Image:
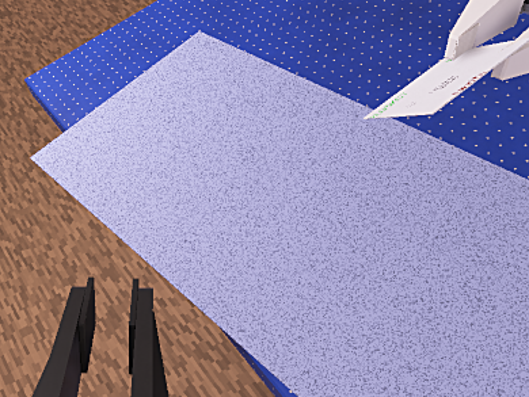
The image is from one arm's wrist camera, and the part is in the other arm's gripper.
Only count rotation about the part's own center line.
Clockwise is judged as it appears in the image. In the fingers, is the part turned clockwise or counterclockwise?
counterclockwise
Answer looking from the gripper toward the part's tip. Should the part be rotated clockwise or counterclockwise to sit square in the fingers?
counterclockwise
